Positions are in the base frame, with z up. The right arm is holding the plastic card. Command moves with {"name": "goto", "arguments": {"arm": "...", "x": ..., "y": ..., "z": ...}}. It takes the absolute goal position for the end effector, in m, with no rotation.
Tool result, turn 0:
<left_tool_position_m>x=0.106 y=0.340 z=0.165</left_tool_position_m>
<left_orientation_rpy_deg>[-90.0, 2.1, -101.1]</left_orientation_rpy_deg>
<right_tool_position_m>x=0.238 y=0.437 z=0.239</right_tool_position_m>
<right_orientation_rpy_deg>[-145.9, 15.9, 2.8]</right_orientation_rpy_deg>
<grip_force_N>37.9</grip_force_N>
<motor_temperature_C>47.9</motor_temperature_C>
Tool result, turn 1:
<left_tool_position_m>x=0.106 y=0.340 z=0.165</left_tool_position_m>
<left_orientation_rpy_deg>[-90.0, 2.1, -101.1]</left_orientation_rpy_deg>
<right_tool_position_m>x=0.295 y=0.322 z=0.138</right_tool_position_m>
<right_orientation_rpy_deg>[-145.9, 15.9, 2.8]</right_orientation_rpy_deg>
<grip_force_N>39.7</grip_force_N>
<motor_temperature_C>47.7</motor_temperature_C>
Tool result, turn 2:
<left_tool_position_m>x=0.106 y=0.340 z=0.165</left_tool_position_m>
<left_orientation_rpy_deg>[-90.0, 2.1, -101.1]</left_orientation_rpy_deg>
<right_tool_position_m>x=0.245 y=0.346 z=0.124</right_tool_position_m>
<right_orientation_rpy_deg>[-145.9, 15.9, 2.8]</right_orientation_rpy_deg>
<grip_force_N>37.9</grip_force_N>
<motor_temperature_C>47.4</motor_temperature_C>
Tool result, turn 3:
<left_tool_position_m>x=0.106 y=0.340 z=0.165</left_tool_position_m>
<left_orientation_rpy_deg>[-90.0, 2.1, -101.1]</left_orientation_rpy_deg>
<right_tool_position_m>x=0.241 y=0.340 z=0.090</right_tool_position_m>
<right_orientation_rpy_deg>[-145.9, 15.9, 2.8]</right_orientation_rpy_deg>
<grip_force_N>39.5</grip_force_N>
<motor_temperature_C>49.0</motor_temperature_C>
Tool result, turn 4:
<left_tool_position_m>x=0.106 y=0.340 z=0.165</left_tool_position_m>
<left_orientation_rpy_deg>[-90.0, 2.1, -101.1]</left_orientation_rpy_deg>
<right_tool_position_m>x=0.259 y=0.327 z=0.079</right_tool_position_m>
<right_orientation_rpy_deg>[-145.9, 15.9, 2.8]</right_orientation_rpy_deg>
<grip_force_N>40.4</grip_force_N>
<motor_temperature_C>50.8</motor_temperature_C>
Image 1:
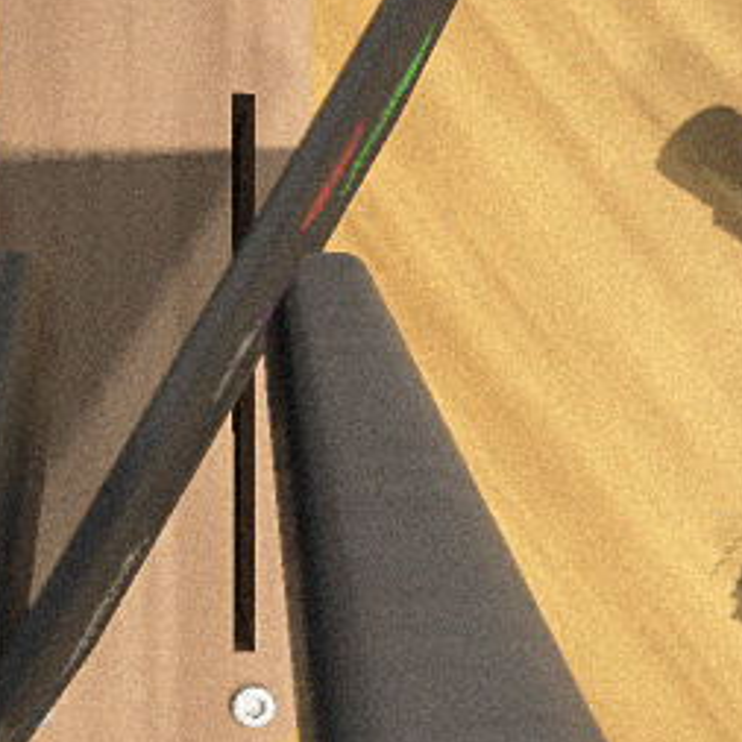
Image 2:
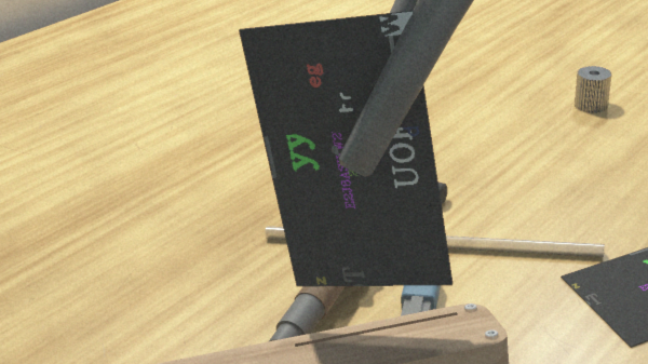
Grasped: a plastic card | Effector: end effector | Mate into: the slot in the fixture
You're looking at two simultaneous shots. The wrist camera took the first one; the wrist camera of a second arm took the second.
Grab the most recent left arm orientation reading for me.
[-90.0, 2.1, -101.1]
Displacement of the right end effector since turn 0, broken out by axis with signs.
x=0.021 y=-0.110 z=-0.160
